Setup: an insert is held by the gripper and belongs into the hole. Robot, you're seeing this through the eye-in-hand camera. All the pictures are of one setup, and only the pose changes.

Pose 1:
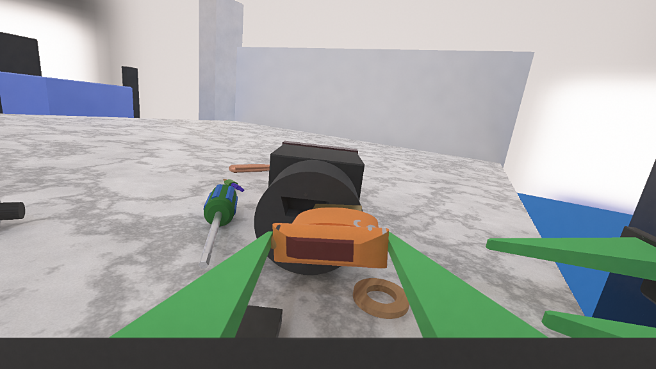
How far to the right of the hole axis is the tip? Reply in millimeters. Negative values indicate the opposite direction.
19.5
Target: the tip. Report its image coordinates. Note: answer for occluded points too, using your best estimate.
(338, 212)
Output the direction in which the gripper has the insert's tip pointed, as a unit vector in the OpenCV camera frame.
[0.12, -0.24, 0.96]

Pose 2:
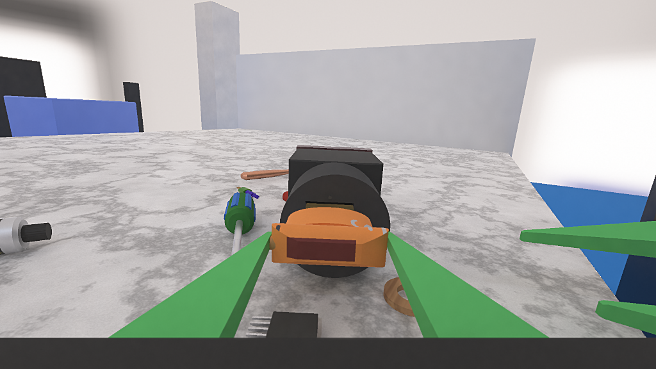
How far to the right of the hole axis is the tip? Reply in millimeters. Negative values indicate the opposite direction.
0.0
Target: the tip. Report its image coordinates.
(329, 212)
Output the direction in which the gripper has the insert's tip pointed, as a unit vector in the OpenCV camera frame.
[0.00, -0.25, 0.97]

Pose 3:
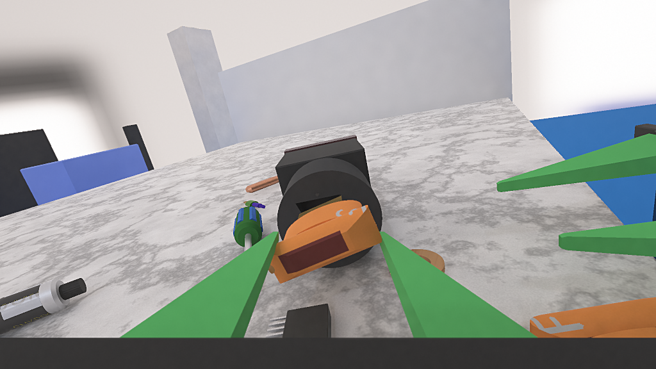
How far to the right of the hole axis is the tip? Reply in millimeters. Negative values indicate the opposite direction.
2.2
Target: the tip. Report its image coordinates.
(323, 212)
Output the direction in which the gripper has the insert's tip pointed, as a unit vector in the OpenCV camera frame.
[0.00, -0.25, 0.97]
